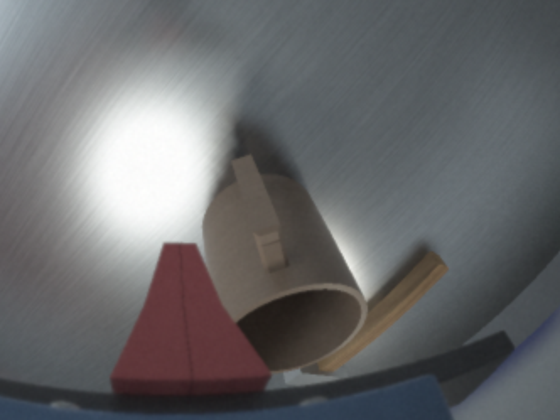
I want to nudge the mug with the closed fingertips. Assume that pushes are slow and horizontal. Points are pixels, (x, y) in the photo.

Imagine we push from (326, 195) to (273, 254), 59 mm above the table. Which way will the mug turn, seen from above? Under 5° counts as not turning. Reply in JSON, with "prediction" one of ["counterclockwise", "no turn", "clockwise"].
{"prediction": "counterclockwise"}
